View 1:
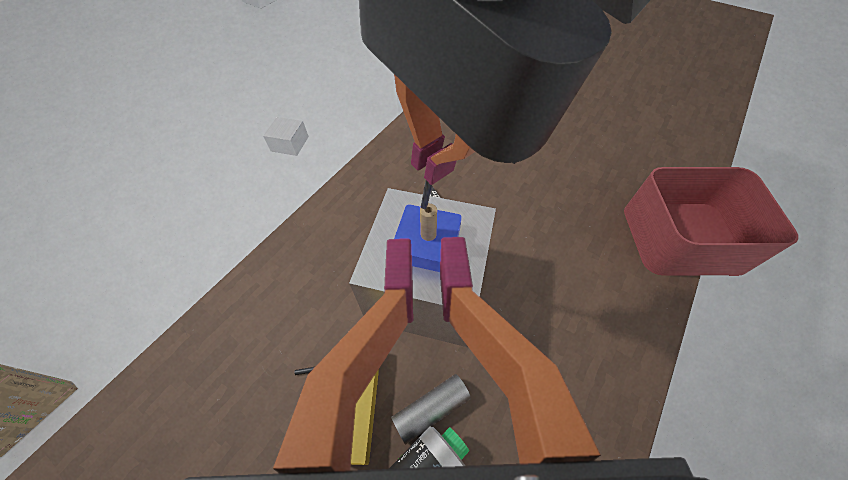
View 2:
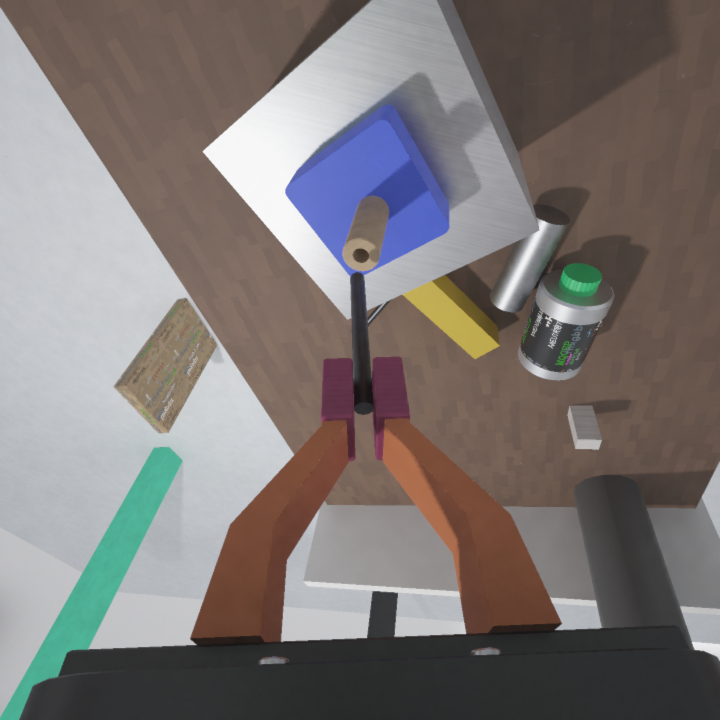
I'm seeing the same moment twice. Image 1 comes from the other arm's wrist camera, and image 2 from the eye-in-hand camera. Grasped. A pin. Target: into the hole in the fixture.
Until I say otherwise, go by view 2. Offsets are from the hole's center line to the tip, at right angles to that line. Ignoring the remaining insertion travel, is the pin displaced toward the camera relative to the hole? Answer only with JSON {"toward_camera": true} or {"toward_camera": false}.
{"toward_camera": false}
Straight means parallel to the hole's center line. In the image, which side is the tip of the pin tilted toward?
Left
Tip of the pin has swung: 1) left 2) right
1
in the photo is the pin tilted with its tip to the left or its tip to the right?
left
